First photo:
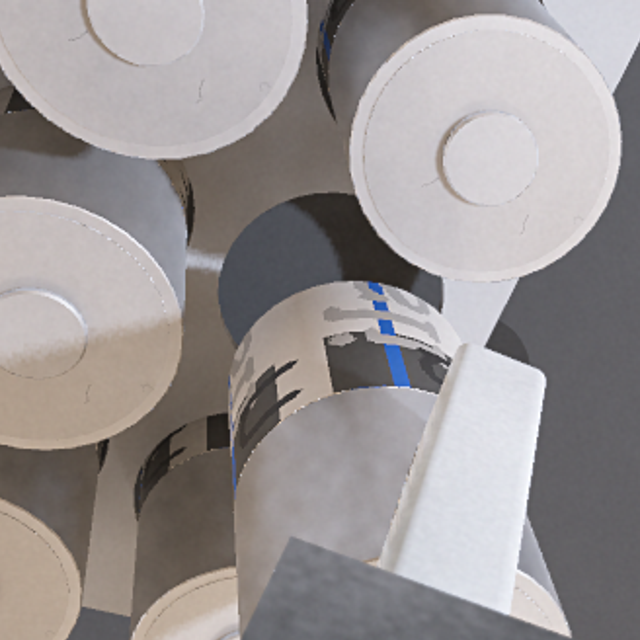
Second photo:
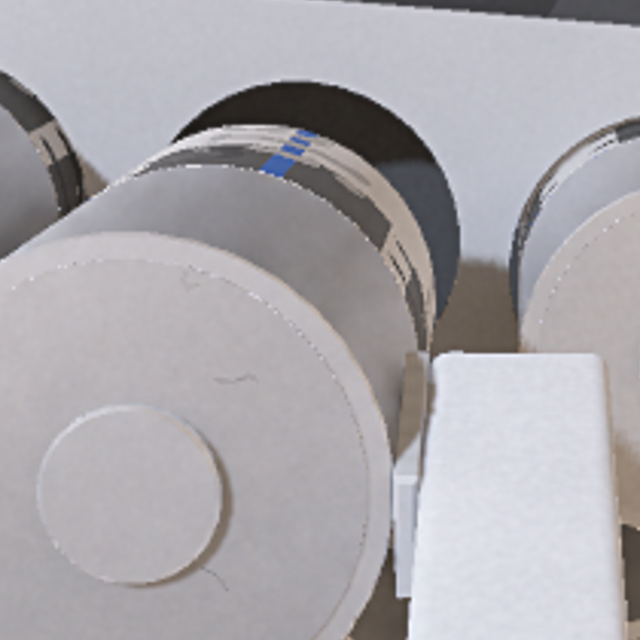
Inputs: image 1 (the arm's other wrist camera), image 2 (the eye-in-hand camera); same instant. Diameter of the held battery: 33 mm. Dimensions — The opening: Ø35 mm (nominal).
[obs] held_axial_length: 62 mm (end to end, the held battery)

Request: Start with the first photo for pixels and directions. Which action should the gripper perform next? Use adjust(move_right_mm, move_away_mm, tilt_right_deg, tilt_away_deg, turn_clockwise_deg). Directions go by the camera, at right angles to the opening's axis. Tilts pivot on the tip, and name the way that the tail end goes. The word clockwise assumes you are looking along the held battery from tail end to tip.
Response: adjust(-0.2, 0.3, 0, 0, 0)
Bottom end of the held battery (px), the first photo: [352, 389]
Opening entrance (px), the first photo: [333, 298]
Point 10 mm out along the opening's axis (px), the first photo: [338, 326]
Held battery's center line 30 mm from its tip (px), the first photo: [377, 511]
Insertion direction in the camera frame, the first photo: [-0.26, -0.53, 0.80]
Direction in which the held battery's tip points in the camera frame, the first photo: [-0.27, -0.54, 0.80]
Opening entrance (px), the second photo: [299, 241]
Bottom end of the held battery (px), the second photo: [259, 298]
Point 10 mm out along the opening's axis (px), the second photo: [288, 258]
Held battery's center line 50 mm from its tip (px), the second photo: [163, 443]
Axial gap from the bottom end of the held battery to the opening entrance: 30.3 mm
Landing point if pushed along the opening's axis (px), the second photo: [296, 241]
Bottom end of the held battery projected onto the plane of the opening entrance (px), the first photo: [334, 296]
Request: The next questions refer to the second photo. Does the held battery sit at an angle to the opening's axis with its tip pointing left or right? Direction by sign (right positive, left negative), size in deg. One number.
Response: 0.0
